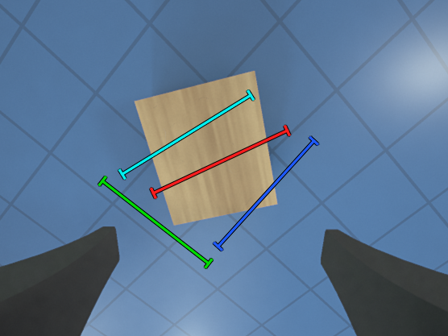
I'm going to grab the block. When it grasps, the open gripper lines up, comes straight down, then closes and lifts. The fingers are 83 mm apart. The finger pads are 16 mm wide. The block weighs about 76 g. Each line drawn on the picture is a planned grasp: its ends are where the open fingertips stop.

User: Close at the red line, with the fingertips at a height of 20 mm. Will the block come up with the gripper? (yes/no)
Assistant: yes
